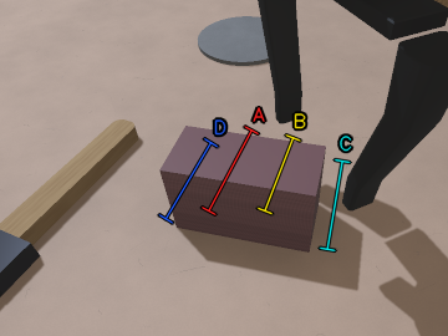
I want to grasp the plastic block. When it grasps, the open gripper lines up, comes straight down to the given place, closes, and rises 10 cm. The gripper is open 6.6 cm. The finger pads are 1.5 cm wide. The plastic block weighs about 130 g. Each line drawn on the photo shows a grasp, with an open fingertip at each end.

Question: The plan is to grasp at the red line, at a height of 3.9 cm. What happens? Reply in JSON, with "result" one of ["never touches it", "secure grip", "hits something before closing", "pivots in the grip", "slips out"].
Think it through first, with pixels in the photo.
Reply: Open fingertips: [208, 210] and [251, 130]
Way in: clear.
The fingers overlap it by 1.0 cm from their tips.
Width at the pads: 3.7 cm
Once gripped, the pads press on it head-on.
Weight: about 130 g
Center of mass: [247, 189], 0.9 cm horizontally from the middle of where it's gripped
The pads can hold that.
Answer: {"result": "secure grip"}
